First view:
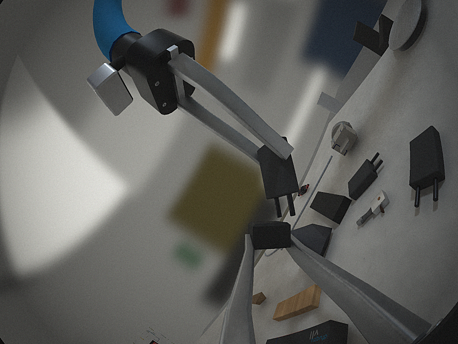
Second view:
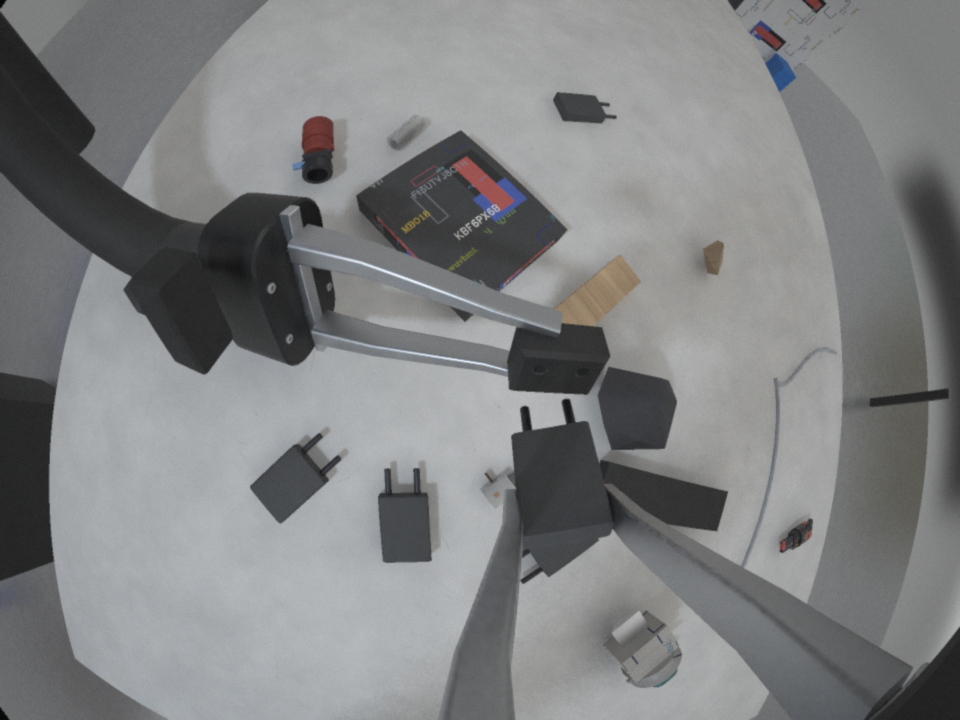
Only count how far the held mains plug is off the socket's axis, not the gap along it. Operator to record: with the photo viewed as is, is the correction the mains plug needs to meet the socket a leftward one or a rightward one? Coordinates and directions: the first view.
Leftward

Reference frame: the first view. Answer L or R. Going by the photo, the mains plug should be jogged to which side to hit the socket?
L

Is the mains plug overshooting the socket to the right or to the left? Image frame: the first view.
right

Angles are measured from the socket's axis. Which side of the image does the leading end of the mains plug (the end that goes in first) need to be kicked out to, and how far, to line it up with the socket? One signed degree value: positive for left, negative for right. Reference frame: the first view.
9°

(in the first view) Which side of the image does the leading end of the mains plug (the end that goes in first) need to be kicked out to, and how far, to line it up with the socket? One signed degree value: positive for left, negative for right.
9°

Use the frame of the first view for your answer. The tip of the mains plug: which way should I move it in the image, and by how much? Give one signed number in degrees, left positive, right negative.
9°

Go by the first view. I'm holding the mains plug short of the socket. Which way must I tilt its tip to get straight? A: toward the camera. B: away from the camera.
A
